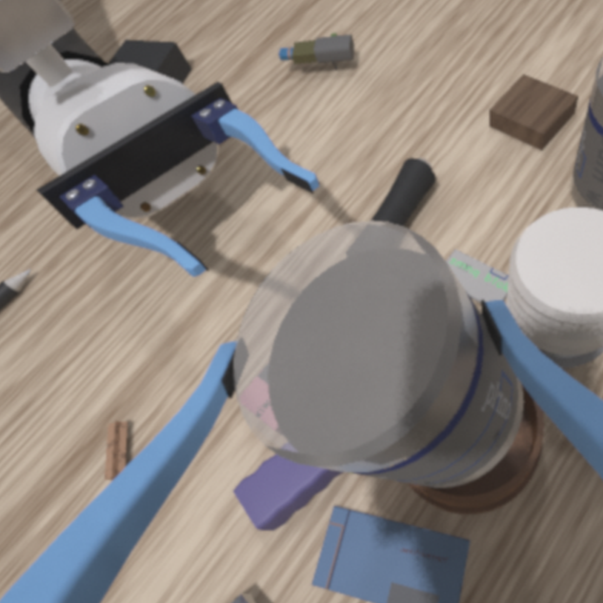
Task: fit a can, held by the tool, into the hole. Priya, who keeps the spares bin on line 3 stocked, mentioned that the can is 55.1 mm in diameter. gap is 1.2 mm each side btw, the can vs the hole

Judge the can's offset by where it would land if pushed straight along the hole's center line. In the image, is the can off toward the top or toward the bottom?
Bottom
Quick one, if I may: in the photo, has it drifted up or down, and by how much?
Down, 1.0 mm
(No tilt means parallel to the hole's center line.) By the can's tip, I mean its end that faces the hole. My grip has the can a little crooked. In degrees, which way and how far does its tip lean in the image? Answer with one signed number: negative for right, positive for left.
-14.3°
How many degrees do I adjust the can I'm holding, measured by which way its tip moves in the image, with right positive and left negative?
-14.3°
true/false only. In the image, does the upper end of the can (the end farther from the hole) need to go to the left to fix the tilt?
false
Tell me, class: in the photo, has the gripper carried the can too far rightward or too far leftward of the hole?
It has carried it too far leftward.
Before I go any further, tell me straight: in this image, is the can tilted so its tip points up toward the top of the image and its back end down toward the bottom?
Yes
